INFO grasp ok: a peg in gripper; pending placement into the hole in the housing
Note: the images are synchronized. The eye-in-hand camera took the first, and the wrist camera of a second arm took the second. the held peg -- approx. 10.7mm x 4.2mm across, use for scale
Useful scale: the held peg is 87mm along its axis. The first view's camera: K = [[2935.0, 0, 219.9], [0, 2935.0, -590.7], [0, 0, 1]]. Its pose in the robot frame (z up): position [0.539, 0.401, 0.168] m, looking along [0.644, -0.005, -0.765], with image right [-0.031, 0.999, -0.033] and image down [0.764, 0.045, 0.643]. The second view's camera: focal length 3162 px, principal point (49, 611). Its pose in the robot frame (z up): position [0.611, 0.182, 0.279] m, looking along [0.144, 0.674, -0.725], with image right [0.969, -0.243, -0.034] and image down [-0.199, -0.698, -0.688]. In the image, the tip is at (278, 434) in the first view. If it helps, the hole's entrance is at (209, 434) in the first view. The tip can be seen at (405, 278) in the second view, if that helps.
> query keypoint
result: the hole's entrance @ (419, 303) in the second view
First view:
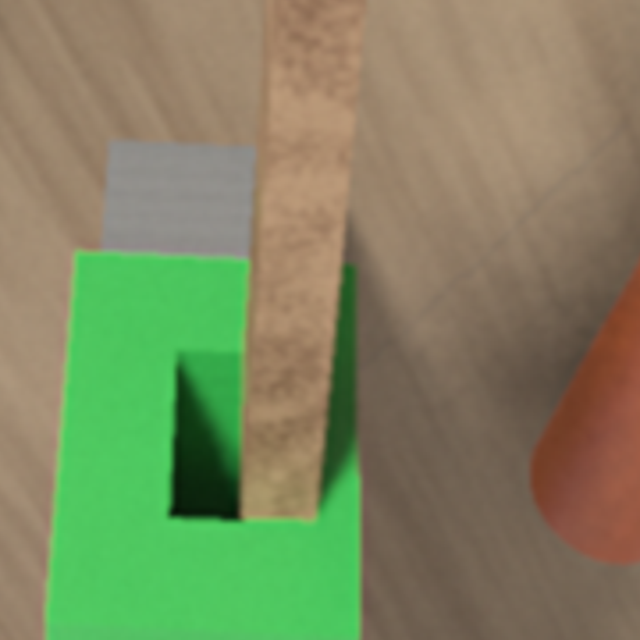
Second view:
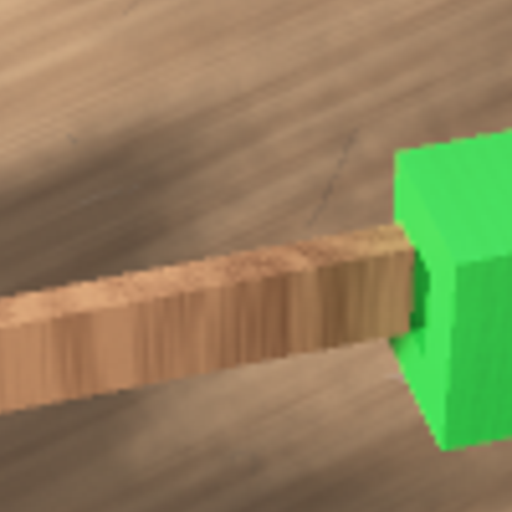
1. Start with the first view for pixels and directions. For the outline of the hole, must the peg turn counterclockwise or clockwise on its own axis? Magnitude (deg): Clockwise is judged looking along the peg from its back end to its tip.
1° clockwise

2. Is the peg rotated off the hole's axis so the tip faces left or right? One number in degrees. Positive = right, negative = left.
0
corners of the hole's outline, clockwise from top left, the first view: (175, 349), (250, 352), (245, 522), (167, 519)
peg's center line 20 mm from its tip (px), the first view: (294, 235)
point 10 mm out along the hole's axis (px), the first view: (214, 338)
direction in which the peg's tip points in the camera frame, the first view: [-0.03, 0.76, 0.64]
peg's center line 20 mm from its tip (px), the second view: (209, 316)
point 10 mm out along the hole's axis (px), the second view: (321, 322)
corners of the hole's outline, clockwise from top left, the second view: (415, 245), (430, 274), (424, 359), (409, 330)
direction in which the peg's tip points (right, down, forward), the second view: [0.97, -0.20, 0.14]
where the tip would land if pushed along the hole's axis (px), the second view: (406, 277)
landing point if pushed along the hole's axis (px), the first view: (278, 435)
